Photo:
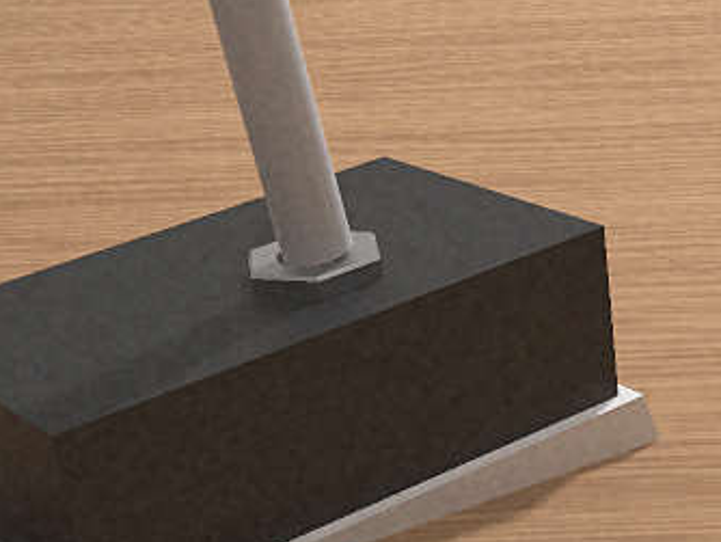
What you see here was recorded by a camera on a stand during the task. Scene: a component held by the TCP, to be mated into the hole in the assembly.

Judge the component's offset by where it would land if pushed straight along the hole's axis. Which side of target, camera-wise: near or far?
Near.

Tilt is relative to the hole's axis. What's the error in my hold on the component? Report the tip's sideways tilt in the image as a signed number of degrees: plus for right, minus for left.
6.0°
